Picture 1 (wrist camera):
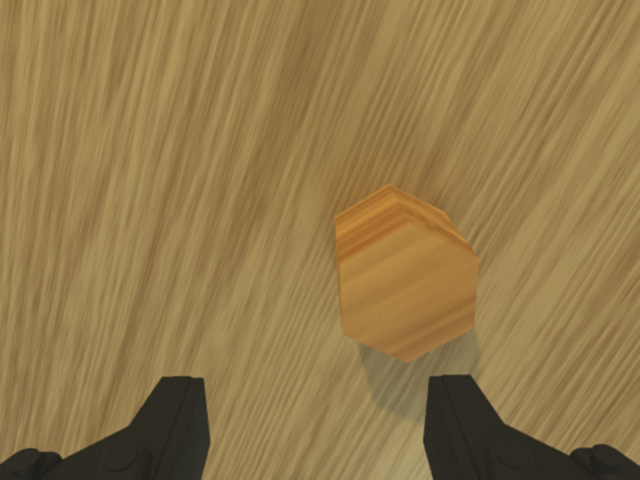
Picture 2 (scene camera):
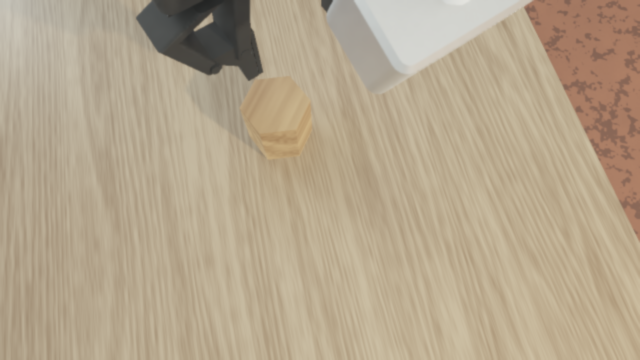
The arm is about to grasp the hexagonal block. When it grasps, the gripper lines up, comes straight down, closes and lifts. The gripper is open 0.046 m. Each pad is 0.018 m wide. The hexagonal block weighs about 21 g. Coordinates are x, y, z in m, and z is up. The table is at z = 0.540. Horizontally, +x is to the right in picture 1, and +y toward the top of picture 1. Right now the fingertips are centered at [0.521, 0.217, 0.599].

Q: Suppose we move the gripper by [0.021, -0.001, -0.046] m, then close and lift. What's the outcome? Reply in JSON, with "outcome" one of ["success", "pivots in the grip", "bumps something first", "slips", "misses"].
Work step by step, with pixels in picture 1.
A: Open fingertips: [308, 305] and [461, 305]
Their height above the table: 0.013 m
Way in: clear.
The fingers overlap it by 0.023 m from their tips.
Width at the pads: 0.032 m
Once gripped, the pads press on it head-on.
Weight: about 21 g
Center of mass: [397, 267], 0.013 m horizontally from the middle of where it's gripped
The pads can hold that.
Answer: {"outcome": "success"}

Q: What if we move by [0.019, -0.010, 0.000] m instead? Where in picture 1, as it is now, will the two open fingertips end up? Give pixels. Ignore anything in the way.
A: [297, 445] and [506, 443]

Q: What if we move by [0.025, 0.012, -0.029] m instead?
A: [325, 295] and [503, 294]

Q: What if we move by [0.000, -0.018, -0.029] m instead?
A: [234, 389] and [398, 388]

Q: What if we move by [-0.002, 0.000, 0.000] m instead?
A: [198, 410] and [416, 409]

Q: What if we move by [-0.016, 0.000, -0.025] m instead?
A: [163, 344] and [342, 343]

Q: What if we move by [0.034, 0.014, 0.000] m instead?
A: [372, 355] and [599, 354]

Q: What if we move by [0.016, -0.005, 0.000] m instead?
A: [286, 428] and [499, 426]
